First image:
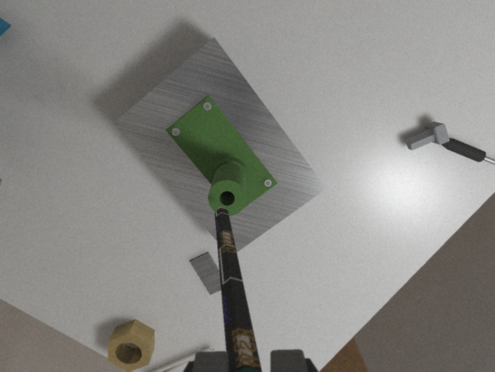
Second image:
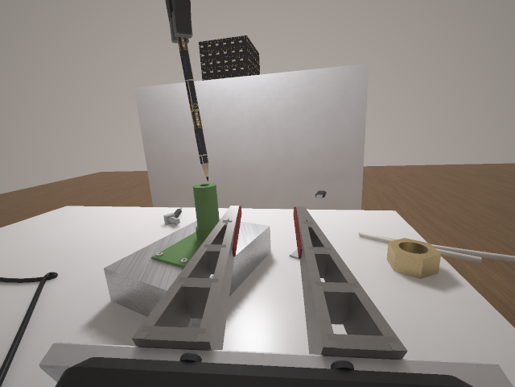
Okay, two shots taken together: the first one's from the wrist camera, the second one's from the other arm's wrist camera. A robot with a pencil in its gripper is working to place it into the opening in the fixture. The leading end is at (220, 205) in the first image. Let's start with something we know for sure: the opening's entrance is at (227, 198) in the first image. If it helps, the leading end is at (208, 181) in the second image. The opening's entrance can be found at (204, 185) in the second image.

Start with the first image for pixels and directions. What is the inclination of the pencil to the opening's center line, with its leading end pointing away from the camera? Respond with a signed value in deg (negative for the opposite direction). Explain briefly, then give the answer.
Leading end at (220, 205)
50 mm back along its center line: (225, 238)
If it were straight, that would be at (212, 244)
The difference has a component of 7.9 px closer to the camera
At about 2.05 px/mm, that's 7.9 / 2.05 = 3.9 mm
Its tail end leans asin(3.9 / 50) = 4° that way, so its leading end points farther from the camera
=> 4
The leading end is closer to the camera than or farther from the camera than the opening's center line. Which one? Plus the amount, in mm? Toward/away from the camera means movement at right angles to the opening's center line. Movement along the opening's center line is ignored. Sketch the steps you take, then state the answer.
The first image: leading end at (220, 205), opening at (227, 198)
The second image: leading end at (208, 181), opening at (204, 185)
Let g be the gap along the axis, d the offset away from the first image's camera, and s the offset to the right in the first image
s ≈ -3.1 mm
In the first image it looks 4.8 mm out along the axis: 0.33 g + 0.94 d + 0.02 s = 4.8
In the second image it looks 3.6 mm out along the axis: 0.98 g + 0.01 d + 0.2 s = 3.6
Solving: g = 4.3 mm, d = 3.7 mm
=> 3.7 mm farther
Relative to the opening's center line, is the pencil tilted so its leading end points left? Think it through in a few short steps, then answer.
Leading end at (220, 205)
50 mm back along its center line: (225, 238)
If it were straight, that would be at (212, 244)
The difference has a component of 11.2 px right
At about 2.25 px/mm, that's 11.2 / 2.25 = 5.0 mm
Its tail end leans asin(5.0 / 50) = 6° that way, so its leading end points left
=> yes
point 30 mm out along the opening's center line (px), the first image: (224, 217)
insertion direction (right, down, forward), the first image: [0.00, -0.28, 0.96]
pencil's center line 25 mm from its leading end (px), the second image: (203, 155)
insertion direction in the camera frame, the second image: [0.05, 0.97, 0.24]
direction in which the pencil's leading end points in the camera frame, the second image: [0.15, 0.97, 0.16]
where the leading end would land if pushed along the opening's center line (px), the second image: (208, 185)
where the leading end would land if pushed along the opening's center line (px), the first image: (221, 203)
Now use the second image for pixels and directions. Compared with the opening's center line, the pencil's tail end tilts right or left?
left
